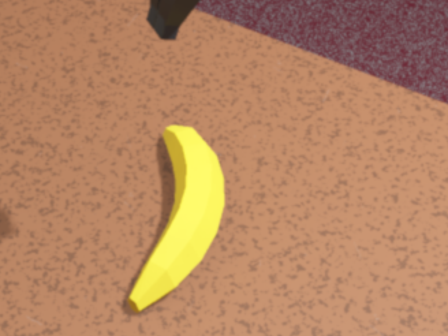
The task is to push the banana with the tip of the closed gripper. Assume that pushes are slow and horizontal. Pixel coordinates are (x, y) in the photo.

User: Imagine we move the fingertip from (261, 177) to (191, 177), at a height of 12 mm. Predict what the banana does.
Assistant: It slides, and turns counterclockwise by about 20° (seen from above).
